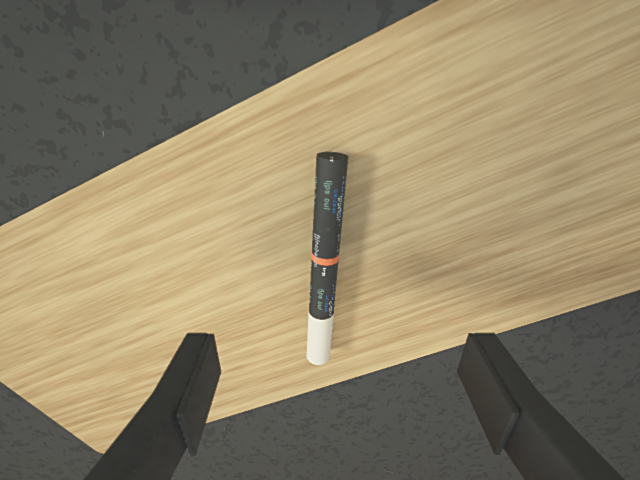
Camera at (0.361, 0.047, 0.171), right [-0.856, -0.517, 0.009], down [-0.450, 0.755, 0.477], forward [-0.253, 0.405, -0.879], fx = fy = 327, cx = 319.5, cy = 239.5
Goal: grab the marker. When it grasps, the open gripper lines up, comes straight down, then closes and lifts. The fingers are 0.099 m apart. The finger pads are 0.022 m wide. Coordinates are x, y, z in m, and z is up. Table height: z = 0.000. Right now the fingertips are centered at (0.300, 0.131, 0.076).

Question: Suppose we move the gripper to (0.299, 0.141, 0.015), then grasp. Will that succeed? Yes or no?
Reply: No

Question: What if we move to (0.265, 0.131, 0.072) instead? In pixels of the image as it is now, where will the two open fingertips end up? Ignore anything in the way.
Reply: (293, 374) and (516, 374)
